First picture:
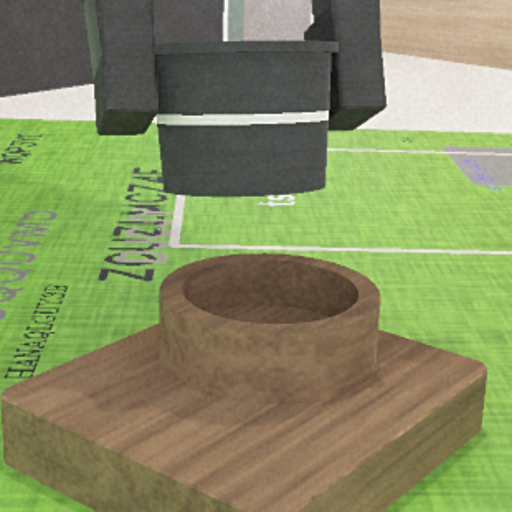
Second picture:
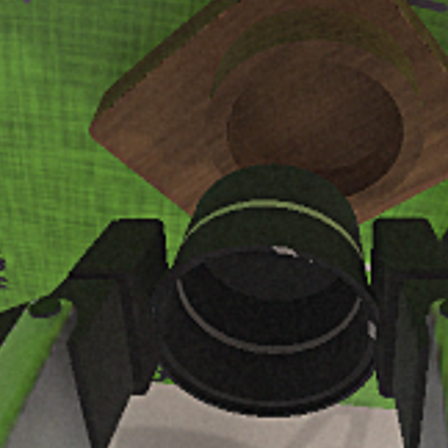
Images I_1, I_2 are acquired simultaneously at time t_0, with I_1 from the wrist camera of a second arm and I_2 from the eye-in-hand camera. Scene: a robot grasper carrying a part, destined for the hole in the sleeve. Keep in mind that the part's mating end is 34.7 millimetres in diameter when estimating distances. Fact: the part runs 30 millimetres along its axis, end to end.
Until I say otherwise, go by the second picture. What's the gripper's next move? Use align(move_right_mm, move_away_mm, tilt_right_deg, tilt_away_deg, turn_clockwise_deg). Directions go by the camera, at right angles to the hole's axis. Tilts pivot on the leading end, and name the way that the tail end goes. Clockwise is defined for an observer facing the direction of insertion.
align(8.0, -6.3, 1, 10, 0)
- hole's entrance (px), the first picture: (270, 289)
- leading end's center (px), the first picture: (244, 188)
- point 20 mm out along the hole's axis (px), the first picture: (273, 205)
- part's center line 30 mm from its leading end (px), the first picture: (241, 45)
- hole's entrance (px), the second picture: (315, 137)
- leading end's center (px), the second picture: (274, 237)
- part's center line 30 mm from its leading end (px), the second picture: (263, 341)
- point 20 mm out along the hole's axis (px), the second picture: (314, 196)
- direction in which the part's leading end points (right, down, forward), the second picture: [0.01, -0.64, 0.77]
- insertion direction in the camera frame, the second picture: [0.00, -0.77, 0.64]
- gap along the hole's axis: 26 mm
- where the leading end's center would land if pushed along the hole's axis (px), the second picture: (279, 157)
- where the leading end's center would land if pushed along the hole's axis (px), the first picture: (241, 301)
